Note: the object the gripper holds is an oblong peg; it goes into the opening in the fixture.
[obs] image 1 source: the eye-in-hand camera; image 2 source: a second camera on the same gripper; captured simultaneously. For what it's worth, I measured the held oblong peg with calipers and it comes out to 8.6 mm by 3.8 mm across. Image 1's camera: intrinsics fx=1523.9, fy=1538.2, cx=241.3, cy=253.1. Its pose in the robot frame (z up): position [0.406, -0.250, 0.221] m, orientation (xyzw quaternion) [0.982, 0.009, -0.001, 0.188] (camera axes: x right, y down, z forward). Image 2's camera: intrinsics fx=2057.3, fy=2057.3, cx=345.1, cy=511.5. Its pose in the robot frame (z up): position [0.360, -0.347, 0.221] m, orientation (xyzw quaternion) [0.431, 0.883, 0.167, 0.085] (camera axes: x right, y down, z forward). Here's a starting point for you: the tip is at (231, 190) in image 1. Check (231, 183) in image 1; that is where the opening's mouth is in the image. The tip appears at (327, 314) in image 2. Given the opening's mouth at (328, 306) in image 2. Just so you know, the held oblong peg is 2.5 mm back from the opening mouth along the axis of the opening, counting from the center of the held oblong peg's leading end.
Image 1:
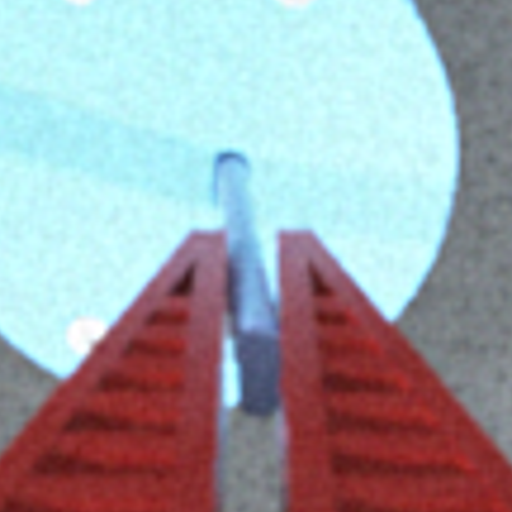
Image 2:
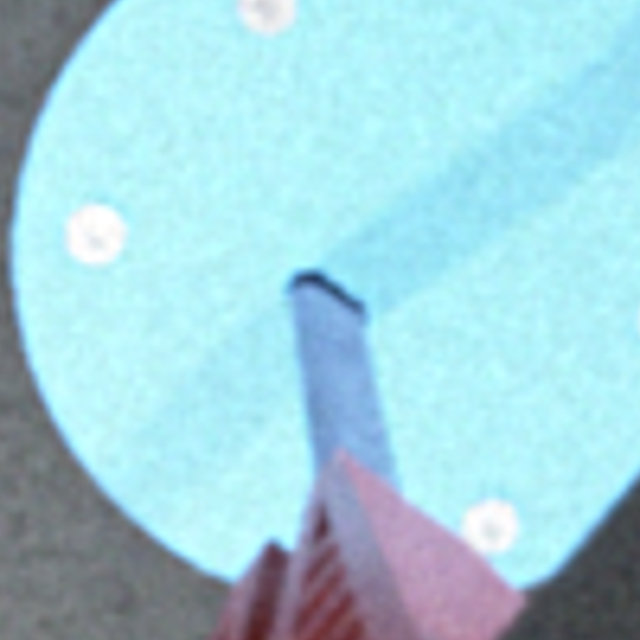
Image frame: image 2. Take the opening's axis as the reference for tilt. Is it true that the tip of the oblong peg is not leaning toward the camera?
No

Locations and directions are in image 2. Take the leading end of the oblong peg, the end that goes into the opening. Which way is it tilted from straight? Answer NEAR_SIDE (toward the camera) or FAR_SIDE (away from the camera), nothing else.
NEAR_SIDE

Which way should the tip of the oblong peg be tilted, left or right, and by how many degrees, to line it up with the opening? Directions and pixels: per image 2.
Right, 5.1 degrees

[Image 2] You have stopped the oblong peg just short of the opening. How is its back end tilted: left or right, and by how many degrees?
Right, 5.1°
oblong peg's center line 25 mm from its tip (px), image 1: (238, 233)
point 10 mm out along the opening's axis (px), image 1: (230, 209)
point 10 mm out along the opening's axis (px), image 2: (327, 336)
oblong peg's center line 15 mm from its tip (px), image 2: (338, 380)
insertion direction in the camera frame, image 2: [0.01, -0.37, 0.93]
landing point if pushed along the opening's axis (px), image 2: (327, 307)
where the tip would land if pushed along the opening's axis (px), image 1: (232, 183)

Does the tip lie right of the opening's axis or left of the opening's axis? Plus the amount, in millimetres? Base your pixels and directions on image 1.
0 mm

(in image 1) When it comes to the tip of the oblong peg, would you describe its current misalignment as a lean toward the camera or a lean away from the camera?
Away

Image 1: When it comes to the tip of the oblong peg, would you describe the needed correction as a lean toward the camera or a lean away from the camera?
Toward
